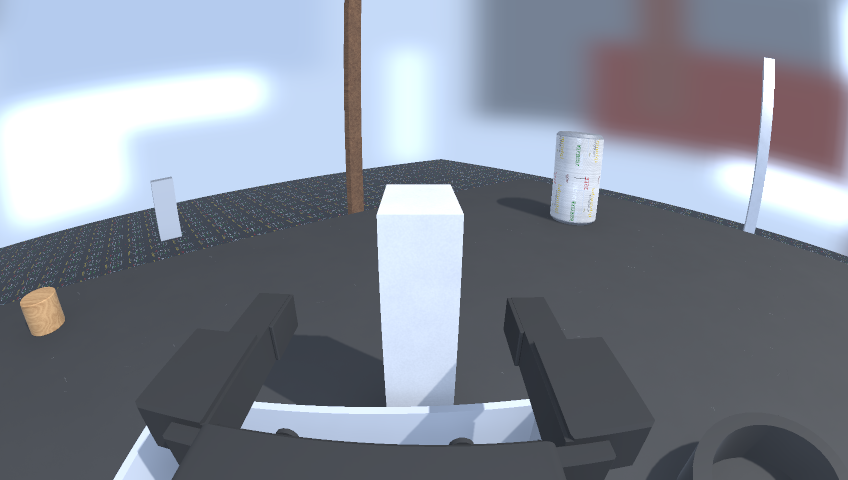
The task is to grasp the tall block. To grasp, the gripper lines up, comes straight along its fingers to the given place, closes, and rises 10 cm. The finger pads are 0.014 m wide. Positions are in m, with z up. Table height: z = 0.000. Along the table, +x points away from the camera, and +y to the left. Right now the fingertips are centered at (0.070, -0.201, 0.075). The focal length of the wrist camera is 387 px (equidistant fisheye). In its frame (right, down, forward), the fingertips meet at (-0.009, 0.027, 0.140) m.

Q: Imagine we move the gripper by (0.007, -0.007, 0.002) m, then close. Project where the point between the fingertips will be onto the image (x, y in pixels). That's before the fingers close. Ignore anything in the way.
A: (418, 299)

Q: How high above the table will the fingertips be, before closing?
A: 0.077 m

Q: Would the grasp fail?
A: No.

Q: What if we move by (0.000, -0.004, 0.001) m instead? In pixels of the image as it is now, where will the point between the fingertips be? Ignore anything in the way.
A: (408, 312)

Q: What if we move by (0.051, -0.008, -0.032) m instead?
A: (421, 316)

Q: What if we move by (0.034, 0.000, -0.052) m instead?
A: (405, 366)

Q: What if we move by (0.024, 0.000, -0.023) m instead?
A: (402, 330)
